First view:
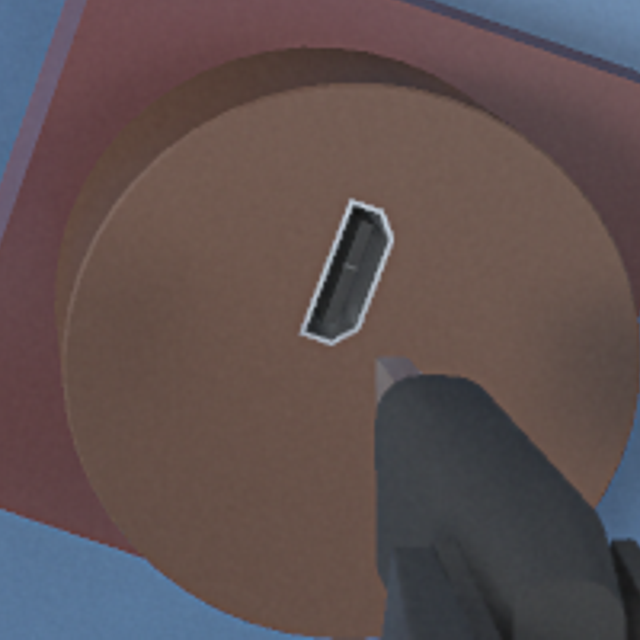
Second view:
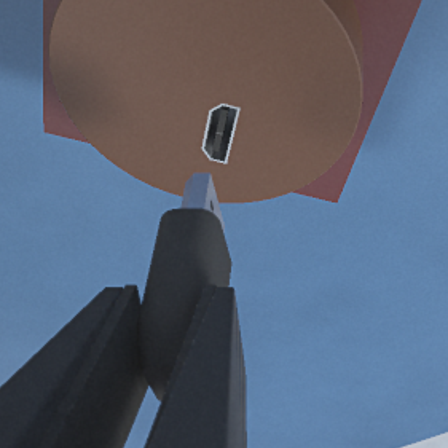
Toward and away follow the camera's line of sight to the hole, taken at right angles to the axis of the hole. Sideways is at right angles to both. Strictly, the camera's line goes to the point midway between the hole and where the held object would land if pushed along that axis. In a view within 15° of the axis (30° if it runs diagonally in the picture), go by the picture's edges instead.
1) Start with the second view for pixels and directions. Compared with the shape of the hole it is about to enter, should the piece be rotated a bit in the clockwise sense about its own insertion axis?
Yes

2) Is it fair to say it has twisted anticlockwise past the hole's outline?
Yes

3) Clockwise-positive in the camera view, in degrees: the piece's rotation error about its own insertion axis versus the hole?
-19°

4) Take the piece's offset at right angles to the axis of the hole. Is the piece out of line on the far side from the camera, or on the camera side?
On the camera side, 4.9 mm.

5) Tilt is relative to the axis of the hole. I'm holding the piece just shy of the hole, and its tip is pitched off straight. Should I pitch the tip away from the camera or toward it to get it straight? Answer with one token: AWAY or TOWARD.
AWAY

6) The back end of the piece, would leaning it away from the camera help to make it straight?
No

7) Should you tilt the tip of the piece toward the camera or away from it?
away

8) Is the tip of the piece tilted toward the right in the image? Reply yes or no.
no
